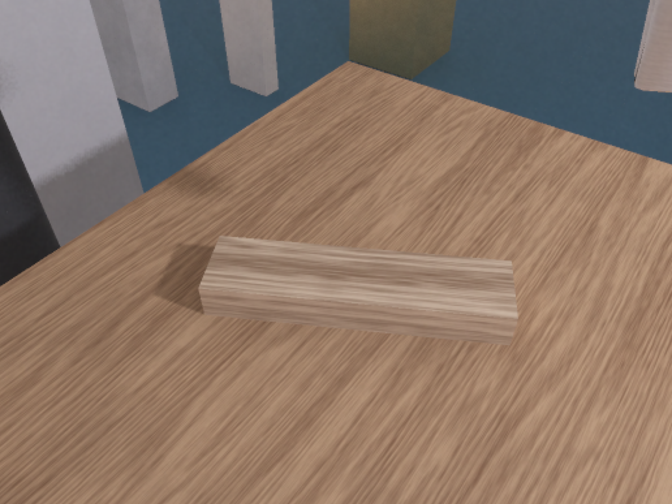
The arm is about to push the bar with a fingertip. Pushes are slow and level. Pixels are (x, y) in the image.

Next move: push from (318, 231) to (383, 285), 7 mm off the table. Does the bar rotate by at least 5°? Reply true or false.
true
